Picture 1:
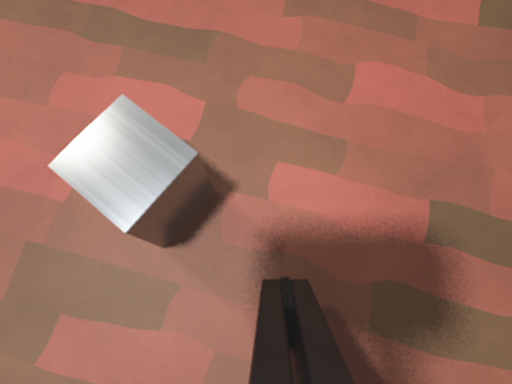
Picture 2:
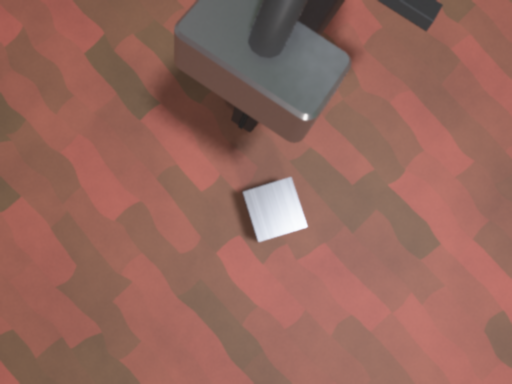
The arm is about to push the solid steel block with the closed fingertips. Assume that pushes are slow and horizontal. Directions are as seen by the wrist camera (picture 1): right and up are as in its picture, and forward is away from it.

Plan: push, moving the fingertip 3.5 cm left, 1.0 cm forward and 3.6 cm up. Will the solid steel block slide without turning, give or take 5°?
No.

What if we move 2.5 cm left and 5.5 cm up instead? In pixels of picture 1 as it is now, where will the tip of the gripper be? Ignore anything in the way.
[207, 129]
